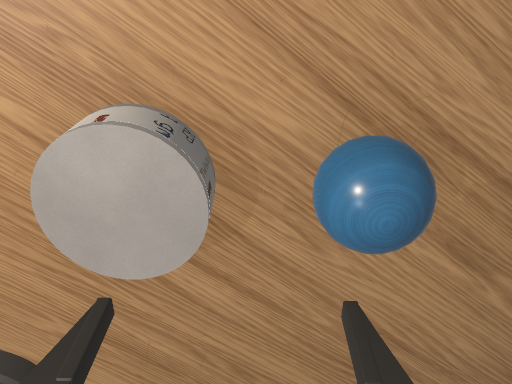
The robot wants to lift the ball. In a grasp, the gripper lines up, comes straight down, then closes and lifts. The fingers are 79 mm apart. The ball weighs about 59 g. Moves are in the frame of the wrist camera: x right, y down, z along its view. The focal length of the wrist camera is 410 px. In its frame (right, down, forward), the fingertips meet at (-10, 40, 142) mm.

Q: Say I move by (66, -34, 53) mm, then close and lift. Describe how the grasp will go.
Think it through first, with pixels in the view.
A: Open fingertips: (290, 202) and (456, 205)
Their height above the table: 35 mm
Way in: clear.
The fingers overlap it by 23 mm from their tips.
Width at the pads: 54 mm
Once gripped, the pads press on it about 10° from head-on.
Weight: about 59 g
Center of mass: (372, 194), 2 mm horizontally from the middle of where it's gripped
The pads can hold that.
Answer: It's held firmly, and lifts cleanly.

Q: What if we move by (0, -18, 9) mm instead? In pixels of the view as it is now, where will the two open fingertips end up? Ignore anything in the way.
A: (121, 250) and (336, 253)

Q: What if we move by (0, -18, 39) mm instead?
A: (144, 239) and (323, 242)
